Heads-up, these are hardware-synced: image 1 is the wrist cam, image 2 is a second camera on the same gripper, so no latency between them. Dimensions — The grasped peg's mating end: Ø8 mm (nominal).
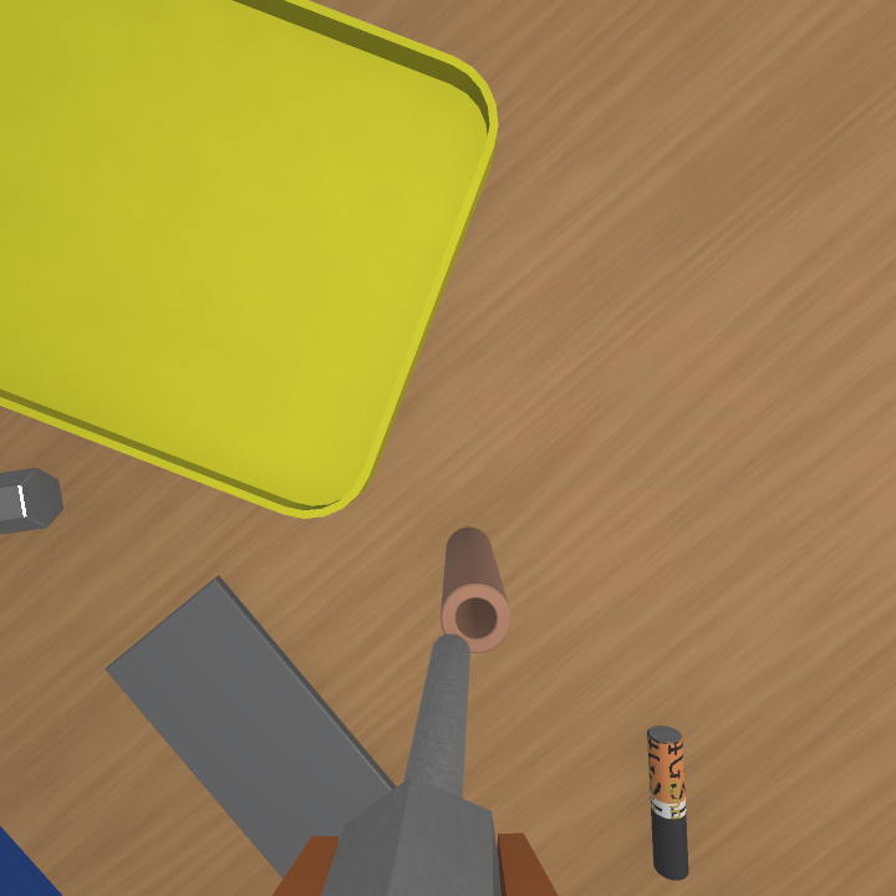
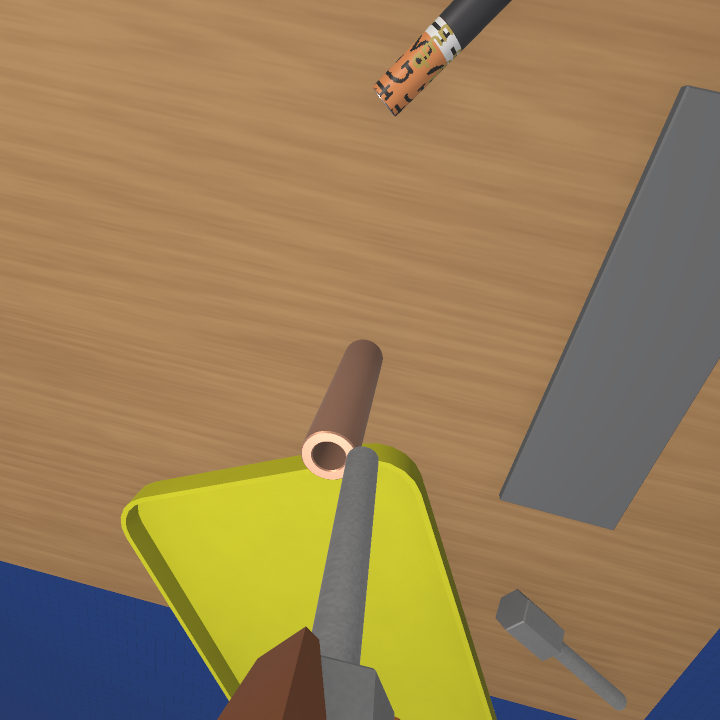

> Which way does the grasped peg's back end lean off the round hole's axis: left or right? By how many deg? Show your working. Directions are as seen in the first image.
Tip at (451, 652)
50 mm back along its center line: (426, 837)
If it were straight, that would be at (446, 828)
The difference has a component of 20.9 px left
At about 8.57 px/mm, that's 20.9 / 8.57 = 2.4 mm
Its back end leans asin(2.4 / 50) = 3° that way, so its tip points right
Final answer: 3 degrees left
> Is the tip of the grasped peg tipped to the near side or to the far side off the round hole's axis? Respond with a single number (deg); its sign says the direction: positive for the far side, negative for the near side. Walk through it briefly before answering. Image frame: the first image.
If it were straight, the grasped peg would be seen about 23° from end-on
It's seen about 24° from end-on
Its back end leans 24 - 23 = 1° to the far side, so its tip points to the near side
Final answer: -1
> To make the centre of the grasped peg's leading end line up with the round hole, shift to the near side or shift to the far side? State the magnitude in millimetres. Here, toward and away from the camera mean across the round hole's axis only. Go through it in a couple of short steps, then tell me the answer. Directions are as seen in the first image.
The first image: tip at (451, 652), round hole at (475, 619)
The second image: tip at (362, 459), round hole at (328, 456)
Let g be the gap along the axis, d the offset away from the first image's camera, and s the offset to the right in the first image
s ≈ -5.4 mm
In the first image it looks 6.1 mm out along the axis: 0.34 g + 0.94 d + 0.06 s = 6.1
In the second image it looks -2.1 mm out along the axis: 0.61 g - 0.67 d - 0.42 s = -2.1
Solving: g = 0.2 mm, d = 6.7 mm
Final answer: 6.7 mm to the near side
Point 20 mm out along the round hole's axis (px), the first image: (479, 659)
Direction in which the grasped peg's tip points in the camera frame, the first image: [0.06, -0.06, 1.00]
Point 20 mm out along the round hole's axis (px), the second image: (309, 513)
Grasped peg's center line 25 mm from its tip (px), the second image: (351, 538)
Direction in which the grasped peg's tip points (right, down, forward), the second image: [0.10, -0.42, 0.90]
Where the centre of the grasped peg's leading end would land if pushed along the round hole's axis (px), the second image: (362, 458)
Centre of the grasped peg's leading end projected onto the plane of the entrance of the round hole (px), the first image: (451, 651)
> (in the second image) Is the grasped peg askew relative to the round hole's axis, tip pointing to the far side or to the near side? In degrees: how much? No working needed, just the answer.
1 degree to the near side
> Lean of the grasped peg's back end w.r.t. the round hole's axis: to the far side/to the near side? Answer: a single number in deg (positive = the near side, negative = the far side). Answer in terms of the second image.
-1
